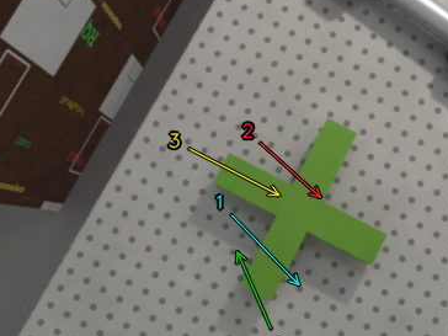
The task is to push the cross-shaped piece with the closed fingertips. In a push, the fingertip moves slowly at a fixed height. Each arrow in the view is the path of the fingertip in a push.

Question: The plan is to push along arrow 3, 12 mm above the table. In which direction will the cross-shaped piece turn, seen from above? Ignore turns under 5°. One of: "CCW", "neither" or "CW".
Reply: neither
